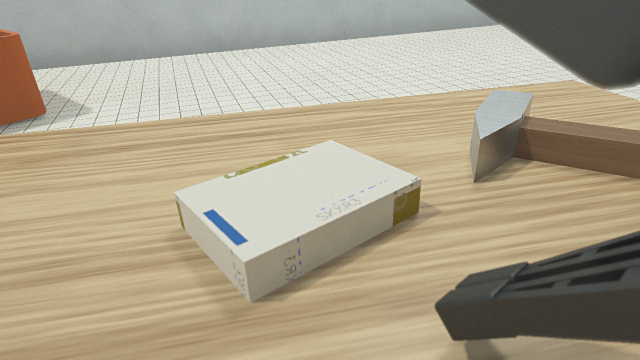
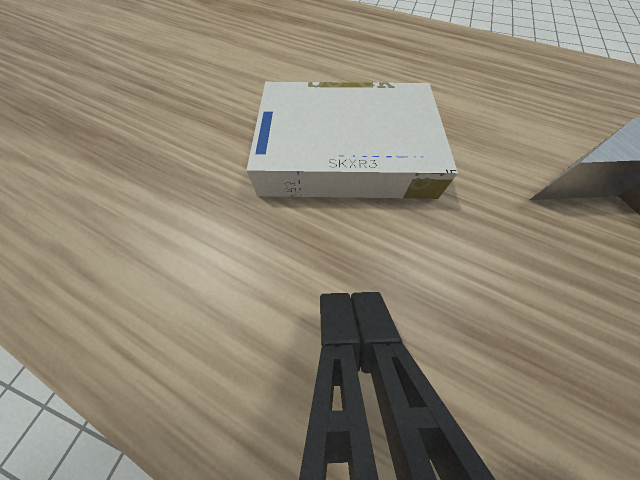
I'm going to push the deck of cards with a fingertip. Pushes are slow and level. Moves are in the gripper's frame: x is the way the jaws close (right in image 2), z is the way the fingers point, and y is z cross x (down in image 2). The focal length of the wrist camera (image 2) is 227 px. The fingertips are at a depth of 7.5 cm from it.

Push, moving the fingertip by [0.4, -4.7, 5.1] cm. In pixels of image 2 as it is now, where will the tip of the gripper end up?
[345, 152]

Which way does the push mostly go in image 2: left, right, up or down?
up

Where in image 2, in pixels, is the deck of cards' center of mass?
[347, 137]

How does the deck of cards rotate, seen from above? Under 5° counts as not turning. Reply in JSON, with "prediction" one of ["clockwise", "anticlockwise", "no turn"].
{"prediction": "no turn"}

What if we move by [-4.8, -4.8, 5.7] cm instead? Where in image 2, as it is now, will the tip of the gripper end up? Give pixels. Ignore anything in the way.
[235, 152]

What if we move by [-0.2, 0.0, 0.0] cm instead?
[343, 306]

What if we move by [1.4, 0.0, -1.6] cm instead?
[411, 344]
